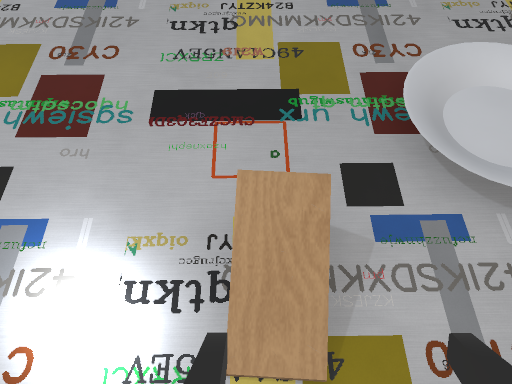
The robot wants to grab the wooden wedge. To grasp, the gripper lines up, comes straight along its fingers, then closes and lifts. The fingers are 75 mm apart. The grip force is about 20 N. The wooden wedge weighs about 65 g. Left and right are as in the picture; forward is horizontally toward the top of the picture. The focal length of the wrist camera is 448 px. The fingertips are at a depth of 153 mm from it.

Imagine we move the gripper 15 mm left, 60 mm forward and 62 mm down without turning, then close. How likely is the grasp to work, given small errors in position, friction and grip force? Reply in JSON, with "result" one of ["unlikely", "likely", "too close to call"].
{"result": "likely"}

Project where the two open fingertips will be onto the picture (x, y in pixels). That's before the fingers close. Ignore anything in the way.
(209, 270) and (351, 270)

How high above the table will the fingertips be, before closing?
10 mm
